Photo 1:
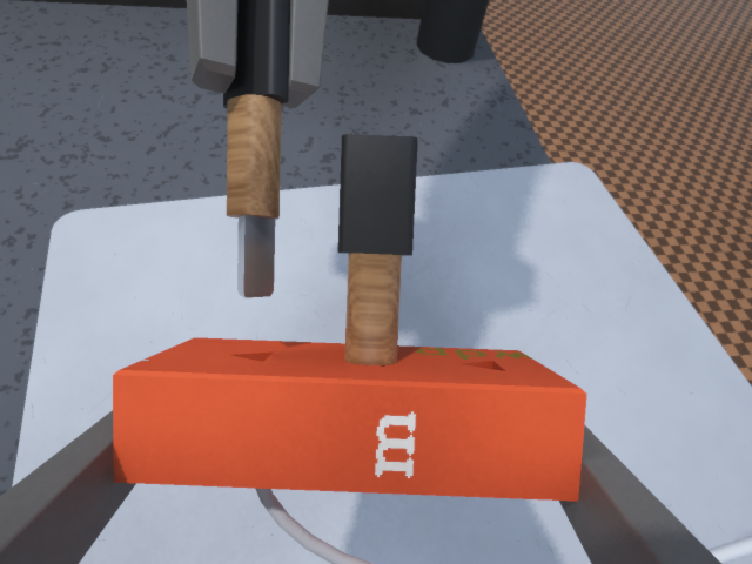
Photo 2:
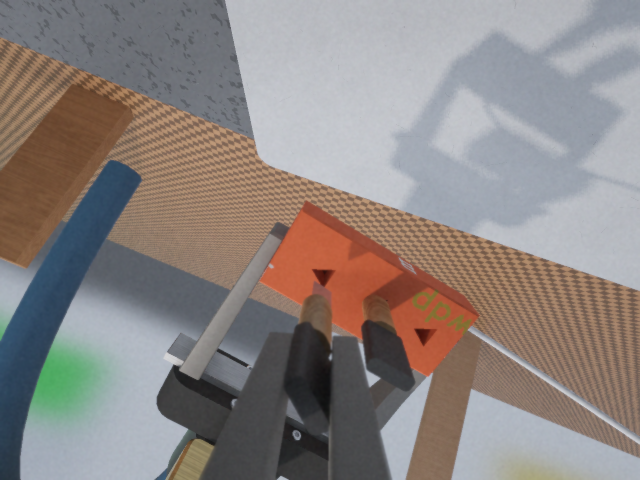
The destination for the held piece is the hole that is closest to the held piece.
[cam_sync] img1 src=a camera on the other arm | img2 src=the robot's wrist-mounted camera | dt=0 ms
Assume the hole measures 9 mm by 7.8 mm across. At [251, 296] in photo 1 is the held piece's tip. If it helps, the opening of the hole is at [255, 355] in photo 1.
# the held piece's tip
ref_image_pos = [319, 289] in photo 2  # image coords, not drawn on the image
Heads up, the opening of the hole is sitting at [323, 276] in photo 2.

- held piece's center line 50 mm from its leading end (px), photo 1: [256, 19]
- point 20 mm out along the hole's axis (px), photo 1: [257, 252]
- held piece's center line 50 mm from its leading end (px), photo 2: [309, 384]
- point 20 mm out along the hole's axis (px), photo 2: [321, 299]
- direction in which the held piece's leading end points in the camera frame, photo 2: [0.05, -0.31, 0.95]
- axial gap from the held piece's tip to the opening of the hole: 11.6 mm
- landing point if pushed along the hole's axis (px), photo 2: [320, 277]
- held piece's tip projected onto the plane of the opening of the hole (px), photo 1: [250, 356]
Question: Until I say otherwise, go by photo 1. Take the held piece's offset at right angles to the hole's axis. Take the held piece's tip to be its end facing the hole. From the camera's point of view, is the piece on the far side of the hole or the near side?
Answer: The near side
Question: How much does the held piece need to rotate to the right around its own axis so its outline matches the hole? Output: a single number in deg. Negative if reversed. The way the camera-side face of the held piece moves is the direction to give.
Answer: 34.2
